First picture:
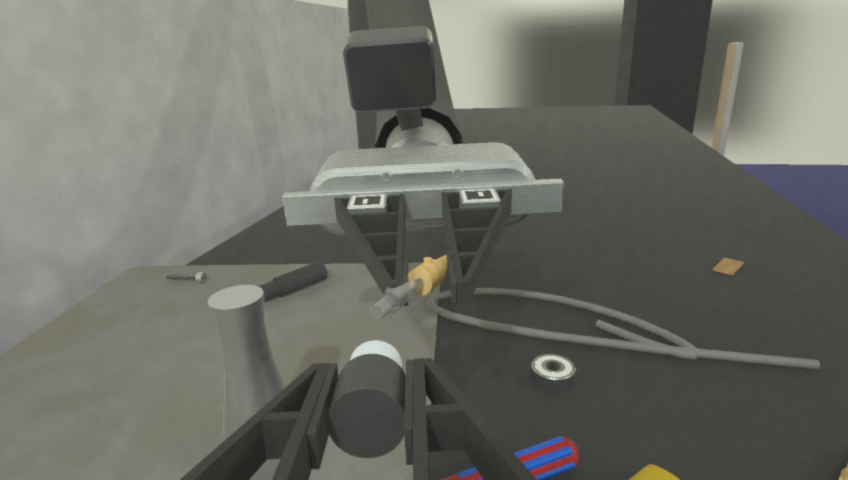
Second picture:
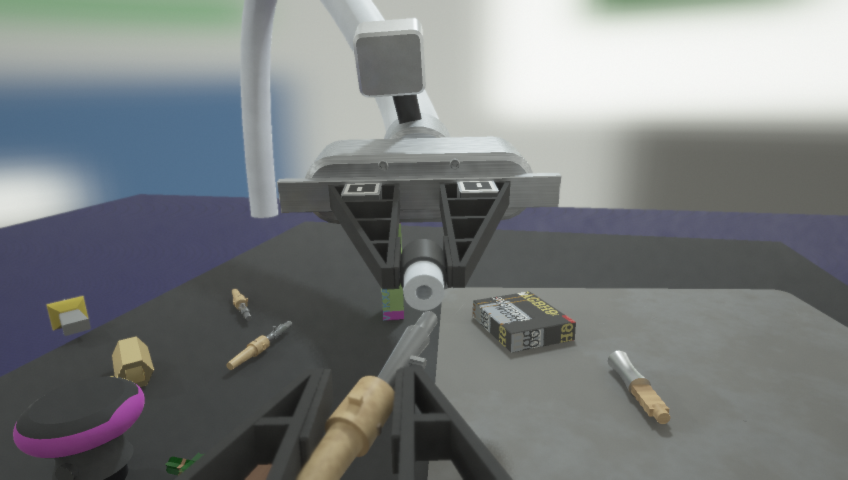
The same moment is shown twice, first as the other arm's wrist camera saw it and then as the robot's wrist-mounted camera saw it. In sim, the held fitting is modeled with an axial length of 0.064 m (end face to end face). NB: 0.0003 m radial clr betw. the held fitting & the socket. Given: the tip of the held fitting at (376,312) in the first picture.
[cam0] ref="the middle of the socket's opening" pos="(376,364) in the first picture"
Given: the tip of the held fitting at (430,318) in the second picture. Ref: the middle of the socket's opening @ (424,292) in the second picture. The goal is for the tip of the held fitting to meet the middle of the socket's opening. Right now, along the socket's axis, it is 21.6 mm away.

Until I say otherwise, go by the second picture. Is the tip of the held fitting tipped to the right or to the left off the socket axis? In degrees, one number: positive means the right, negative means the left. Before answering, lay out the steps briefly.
Tip at (430,318)
50 mm back along its center line: (325,466)
If it were straight, that would be at (440,476)
The difference has a component of 116.4 px to the left
At about 5.78 px/mm, that's 116.4 / 5.78 = 20.1 mm
Its tail end leans asin(20.1 / 50) = 24° that way, so its tip points to the right
Final answer: +24
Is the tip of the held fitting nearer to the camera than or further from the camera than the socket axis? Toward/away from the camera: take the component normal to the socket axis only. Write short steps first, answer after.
The second picture: tip at (430,318), socket at (424,292)
The first picture: tip at (376,312), socket at (376,364)
Let g be the gap along the axis, d the offset away from the second picture's camera, and s the offset to the right in the second picture
s ≈ 1.3 mm
In the second picture it looks 6.6 mm out along the axis: 0.49 g + 0.87 d - 0.01 s = 6.6
In the first picture it looks 13.9 mm out along the axis: 0.47 g - 0.87 d - 0.16 s = 13.9
Solving: g = 21.6 mm, d = -4.6 mm
Final answer: nearer
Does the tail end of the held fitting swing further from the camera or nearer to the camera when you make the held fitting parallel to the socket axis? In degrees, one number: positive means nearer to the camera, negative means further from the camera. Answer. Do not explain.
+1
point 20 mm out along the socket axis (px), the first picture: (381,329)
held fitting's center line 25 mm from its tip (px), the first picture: (412,286)
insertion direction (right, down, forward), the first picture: [0.01, 0.24, -0.97]
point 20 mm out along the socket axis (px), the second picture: (425,329)
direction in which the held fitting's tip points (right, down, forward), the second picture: [0.39, -0.40, 0.83]
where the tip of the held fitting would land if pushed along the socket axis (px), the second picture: (427,279)
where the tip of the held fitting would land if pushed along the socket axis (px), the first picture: (369,347)
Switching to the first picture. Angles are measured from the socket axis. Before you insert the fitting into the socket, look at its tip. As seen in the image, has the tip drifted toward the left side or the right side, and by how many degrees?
The left side, 24 degrees
